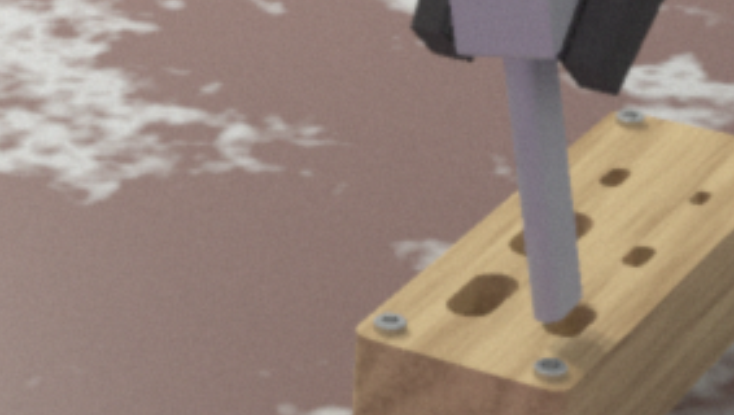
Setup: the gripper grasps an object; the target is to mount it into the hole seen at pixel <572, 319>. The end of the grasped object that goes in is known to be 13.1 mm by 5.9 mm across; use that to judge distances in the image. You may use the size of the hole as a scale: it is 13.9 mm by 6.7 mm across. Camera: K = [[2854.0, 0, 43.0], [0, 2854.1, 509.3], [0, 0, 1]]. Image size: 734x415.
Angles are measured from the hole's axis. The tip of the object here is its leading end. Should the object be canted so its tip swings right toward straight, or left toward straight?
Left
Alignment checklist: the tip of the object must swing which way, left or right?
left
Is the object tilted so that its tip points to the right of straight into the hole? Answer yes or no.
yes
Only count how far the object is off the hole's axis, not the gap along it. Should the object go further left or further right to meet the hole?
right
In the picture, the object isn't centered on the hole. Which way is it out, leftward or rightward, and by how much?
Leftward, 3 mm
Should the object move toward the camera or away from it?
away
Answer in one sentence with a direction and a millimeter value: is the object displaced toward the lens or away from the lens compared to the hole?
It is displaced 6 mm toward the lens.
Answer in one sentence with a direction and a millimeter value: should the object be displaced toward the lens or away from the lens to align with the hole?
It should be displaced 6 mm away from the lens.
